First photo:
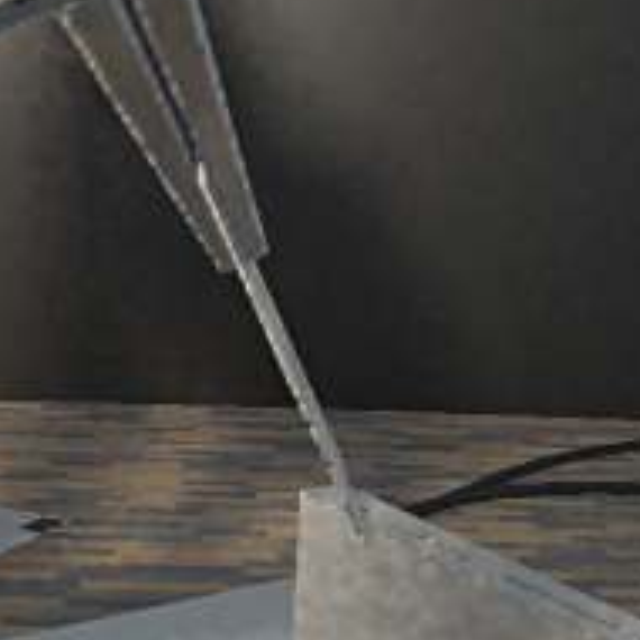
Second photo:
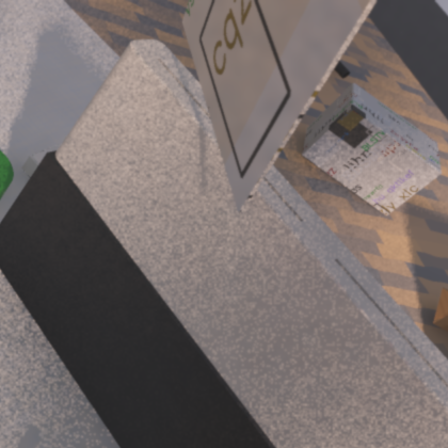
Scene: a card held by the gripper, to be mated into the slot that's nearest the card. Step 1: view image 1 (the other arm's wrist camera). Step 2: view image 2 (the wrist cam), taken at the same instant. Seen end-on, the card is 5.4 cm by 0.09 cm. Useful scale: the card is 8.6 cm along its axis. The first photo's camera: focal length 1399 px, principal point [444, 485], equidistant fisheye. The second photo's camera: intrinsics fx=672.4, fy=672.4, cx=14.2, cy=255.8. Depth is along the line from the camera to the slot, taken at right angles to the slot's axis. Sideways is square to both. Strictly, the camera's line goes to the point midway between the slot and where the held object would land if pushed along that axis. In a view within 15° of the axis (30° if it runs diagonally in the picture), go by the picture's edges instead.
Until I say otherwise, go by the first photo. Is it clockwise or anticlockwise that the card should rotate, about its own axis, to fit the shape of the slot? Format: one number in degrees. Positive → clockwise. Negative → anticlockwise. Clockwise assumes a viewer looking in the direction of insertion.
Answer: -27
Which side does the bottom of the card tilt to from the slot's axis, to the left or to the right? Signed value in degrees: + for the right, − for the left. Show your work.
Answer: Bottom at [352, 499]
50 mm back along its center line: [264, 305]
If it were straight, that would be at [365, 276]
The difference has a component of 96.2 px to the left
At about 4.71 px/mm, that's 96.2 / 4.71 = 20.4 mm
Its upper end leans asin(20.4 / 50) = 24° that way, so its bottom points to the right
Final answer: 24
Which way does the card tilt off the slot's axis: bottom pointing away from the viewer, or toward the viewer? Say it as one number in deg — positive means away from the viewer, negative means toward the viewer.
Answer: 15
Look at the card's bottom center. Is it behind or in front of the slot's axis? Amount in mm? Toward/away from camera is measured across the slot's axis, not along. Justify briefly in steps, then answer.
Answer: The first photo: bottom at [352, 499], slot at [396, 525]
The second photo: bottom at [209, 110], slot at [226, 135]
Let g be the gap along the axis, d the offset away from the first photo's camera, and s the offset to the right in the first photo
s ≈ -10.3 mm
In the first photo it looks 4.9 mm out along the axis: 0.96 g + 0.29 d = 4.9
In the second photo it looks -6.6 mm across the axis (right is positive): -0.6 d + 0.8 s = -6.6
Solving: g = 5.9 mm, d = -2.7 mm
Final answer: 2.7 mm in front
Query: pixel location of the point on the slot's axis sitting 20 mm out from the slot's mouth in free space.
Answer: [402, 439]
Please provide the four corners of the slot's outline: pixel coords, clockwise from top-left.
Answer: [332, 495], [337, 495], [469, 557], [464, 558]
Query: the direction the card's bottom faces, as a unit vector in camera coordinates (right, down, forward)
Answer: [0.34, 0.82, 0.47]
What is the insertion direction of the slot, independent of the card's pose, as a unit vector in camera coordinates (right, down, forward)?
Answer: [-0.07, 0.96, 0.26]
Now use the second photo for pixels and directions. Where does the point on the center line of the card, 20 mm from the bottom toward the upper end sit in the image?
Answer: [236, 48]
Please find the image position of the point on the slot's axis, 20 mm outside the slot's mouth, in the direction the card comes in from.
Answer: [284, 71]
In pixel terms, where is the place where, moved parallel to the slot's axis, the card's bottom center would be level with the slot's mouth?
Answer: [193, 129]
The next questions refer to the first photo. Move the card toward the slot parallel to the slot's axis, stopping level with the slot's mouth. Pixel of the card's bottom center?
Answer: [350, 525]
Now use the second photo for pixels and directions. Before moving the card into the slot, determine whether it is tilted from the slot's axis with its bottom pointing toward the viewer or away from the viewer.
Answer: away
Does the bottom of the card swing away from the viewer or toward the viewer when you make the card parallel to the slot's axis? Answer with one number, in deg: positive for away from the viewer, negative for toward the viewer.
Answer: -26
